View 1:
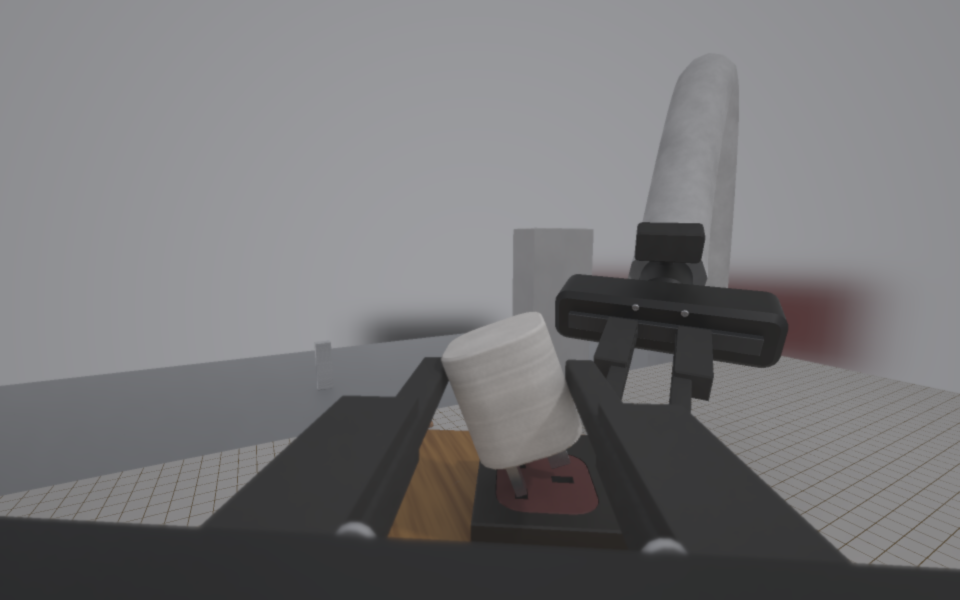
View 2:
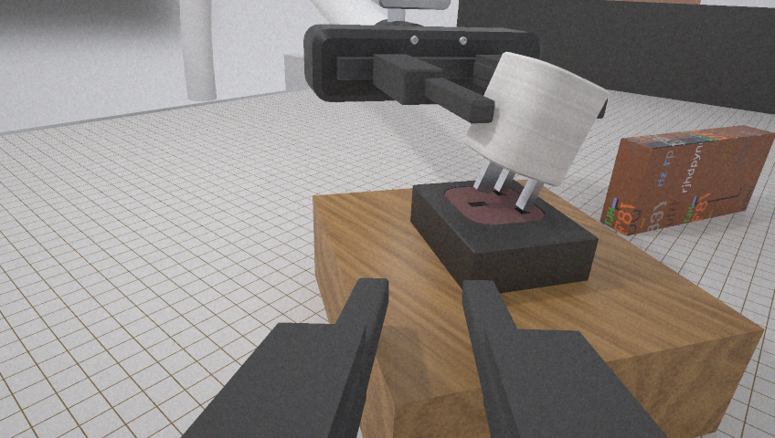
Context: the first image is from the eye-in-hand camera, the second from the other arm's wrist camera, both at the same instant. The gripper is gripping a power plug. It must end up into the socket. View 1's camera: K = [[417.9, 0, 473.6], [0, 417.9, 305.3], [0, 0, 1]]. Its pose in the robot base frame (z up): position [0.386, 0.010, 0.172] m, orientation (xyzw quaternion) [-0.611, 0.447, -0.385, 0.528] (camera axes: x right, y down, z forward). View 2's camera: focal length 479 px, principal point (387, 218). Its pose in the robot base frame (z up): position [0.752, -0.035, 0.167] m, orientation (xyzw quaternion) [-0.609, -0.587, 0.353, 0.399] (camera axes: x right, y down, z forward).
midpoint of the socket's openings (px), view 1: (543, 478)
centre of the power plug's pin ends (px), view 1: (543, 469)
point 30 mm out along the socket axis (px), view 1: (545, 409)
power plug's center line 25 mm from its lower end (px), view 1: (522, 414)
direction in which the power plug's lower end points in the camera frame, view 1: [0.35, 0.93, 0.11]
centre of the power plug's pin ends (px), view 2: (494, 195)
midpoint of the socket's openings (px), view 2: (492, 202)
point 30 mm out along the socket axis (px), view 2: (501, 142)
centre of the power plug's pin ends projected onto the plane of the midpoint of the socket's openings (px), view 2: (493, 202)
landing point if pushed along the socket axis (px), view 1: (543, 478)

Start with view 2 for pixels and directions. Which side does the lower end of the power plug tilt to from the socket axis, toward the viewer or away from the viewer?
toward

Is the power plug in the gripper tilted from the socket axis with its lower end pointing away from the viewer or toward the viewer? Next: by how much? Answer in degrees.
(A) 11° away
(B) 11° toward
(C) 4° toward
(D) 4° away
B

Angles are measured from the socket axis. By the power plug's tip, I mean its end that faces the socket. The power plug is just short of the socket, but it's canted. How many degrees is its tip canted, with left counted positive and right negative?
+17°

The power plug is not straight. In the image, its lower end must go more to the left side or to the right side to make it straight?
right
